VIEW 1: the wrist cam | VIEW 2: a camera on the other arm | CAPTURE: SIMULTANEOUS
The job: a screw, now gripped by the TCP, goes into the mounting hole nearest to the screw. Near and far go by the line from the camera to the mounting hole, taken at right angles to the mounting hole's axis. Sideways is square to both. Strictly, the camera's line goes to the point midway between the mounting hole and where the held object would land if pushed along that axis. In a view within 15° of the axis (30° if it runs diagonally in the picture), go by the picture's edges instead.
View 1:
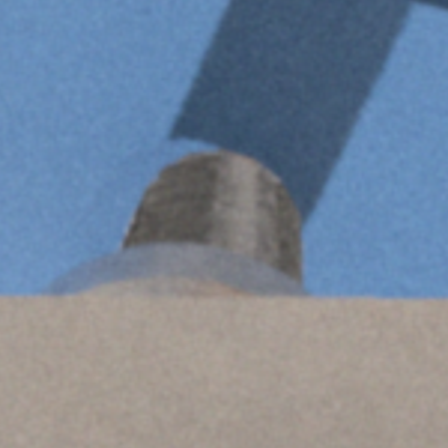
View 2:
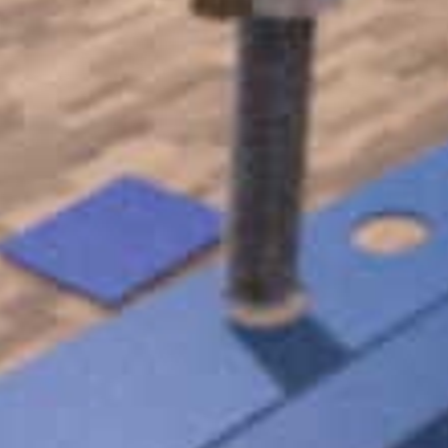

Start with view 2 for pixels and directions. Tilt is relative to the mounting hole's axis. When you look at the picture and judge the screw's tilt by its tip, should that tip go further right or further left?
The tip should go further right.
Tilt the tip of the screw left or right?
Right
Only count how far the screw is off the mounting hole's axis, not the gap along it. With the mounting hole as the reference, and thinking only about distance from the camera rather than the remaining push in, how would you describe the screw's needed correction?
Further from the camera
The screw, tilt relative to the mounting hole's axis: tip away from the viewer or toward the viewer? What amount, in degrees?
Toward, 6°
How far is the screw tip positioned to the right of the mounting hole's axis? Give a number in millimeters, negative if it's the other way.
-1.7
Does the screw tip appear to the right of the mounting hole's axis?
No
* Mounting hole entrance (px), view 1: [178, 229]
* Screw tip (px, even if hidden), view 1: [217, 233]
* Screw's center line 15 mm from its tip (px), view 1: [210, 269]
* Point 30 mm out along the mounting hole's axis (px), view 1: [221, 325]
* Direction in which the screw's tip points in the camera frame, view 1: [0.01, -0.26, 0.96]
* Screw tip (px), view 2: [258, 292]
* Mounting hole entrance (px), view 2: [267, 299]
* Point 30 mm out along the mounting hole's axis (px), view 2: [254, 171]
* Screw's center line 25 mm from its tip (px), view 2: [266, 178]
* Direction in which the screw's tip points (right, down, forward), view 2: [-0.10, 0.94, 0.33]
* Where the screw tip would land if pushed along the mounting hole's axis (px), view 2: [260, 308]
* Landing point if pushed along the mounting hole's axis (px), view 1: [211, 222]
